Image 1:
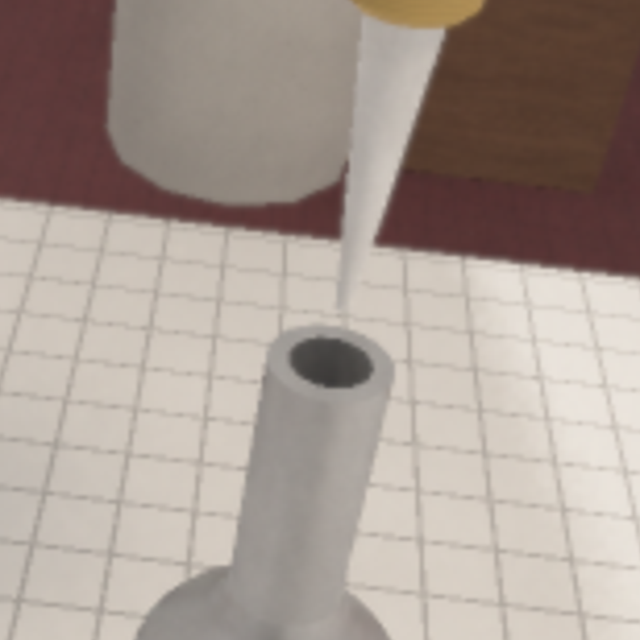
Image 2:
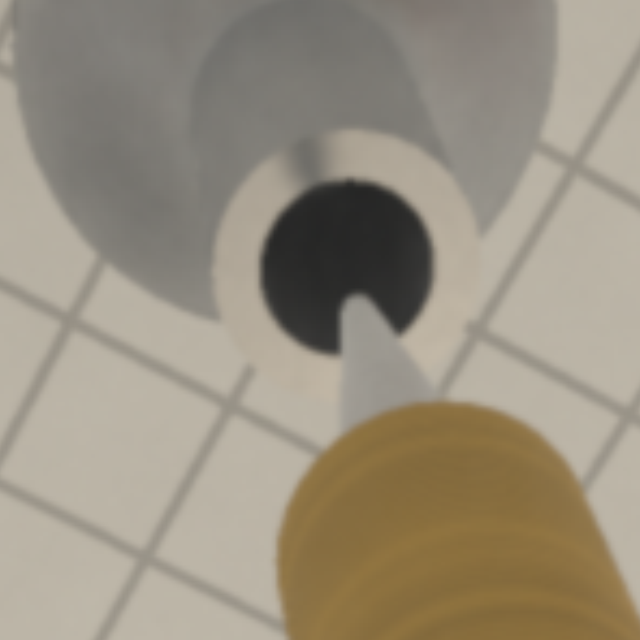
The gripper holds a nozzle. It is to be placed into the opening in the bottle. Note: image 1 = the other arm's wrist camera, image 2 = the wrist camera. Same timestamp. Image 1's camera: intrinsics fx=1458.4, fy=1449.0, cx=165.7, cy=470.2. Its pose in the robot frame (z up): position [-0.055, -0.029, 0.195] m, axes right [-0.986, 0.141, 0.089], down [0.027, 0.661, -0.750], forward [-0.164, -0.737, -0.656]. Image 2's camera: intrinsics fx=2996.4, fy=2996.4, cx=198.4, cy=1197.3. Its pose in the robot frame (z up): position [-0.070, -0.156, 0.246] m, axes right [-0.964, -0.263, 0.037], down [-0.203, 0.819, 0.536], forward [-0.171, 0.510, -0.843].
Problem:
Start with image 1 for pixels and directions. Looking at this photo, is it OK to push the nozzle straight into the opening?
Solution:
Yes. It's lined up and straight, so guide it straight in.
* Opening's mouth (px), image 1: (330, 362)
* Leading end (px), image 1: (342, 308)
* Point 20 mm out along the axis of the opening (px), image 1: (373, 155)
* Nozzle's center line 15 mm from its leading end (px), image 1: (377, 147)
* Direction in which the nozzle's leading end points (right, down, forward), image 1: [-0.10, 0.75, 0.65]
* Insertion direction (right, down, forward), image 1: [-0.09, 0.75, 0.66]
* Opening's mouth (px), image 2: (347, 269)
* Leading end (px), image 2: (358, 311)
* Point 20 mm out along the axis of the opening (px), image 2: (391, 423)
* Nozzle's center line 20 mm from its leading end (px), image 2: (410, 480)
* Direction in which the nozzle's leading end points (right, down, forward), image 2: [-0.04, -0.54, 0.84]
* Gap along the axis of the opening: 0.58 cm
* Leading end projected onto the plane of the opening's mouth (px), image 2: (346, 271)
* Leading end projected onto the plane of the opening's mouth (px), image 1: (331, 363)
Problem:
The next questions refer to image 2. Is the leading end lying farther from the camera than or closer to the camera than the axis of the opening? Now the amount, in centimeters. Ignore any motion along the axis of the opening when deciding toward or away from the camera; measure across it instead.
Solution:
0.01 cm farther
